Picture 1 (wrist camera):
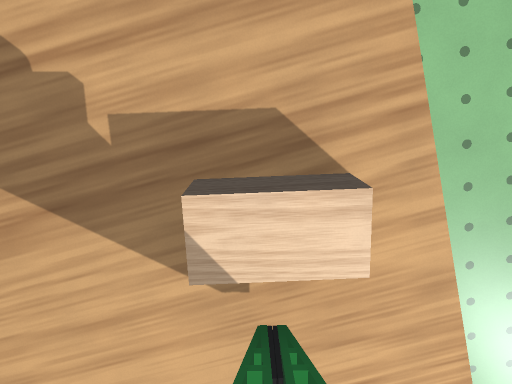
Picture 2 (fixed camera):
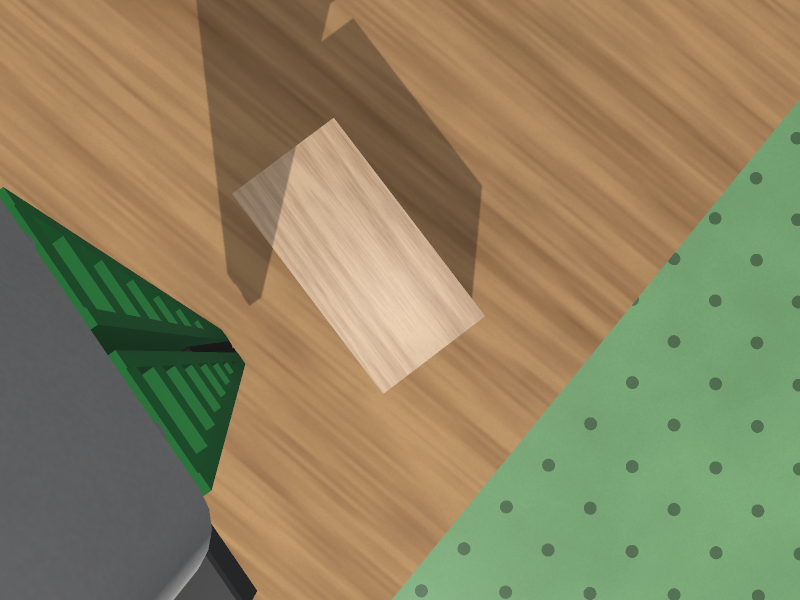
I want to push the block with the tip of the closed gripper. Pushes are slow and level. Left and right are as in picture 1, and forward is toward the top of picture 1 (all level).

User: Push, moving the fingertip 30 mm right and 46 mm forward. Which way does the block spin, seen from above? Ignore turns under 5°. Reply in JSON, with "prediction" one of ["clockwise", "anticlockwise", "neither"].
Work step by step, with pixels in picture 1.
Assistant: The push goes from (272, 329) to (338, 240).
In picture 1, it goes mostly up.
The center of mass is at (275, 224).
The push's line passes right of the center of mass.
Pushing up, right of the center of mass, turns it counterclockwise.
Answer: {"prediction": "anticlockwise"}

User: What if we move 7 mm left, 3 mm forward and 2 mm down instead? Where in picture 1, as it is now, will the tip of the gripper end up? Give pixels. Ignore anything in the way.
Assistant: (257, 322)

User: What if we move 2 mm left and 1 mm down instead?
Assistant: (268, 328)

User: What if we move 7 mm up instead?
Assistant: (272, 338)

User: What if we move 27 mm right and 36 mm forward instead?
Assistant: (330, 260)
